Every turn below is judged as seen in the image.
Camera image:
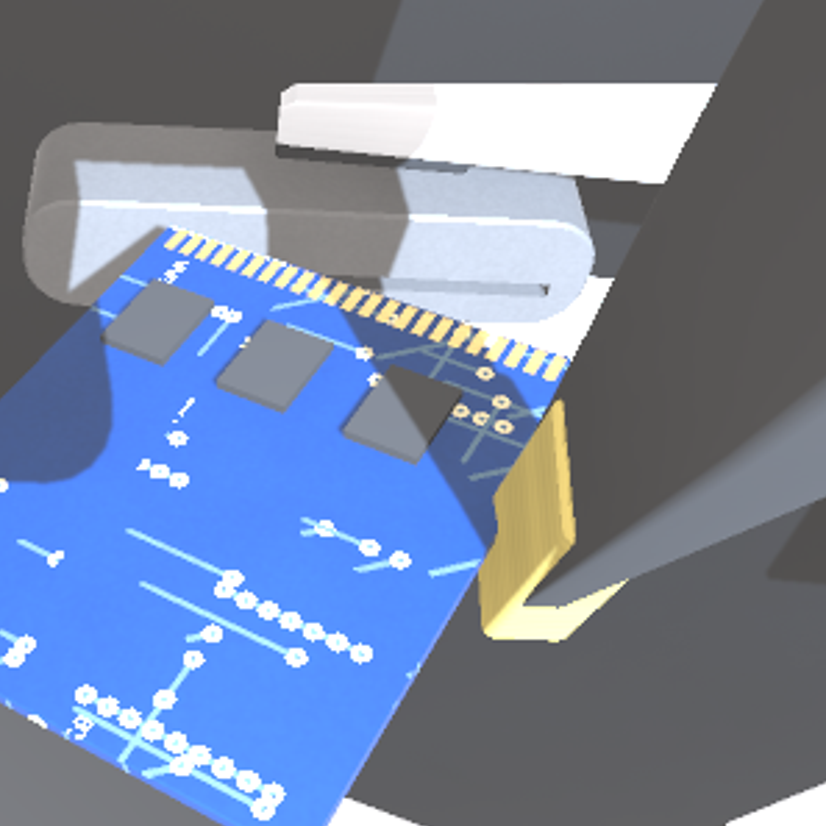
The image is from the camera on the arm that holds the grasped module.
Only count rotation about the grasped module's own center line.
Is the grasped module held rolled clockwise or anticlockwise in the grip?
Anticlockwise
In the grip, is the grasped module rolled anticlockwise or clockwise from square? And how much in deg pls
Anticlockwise, 7°
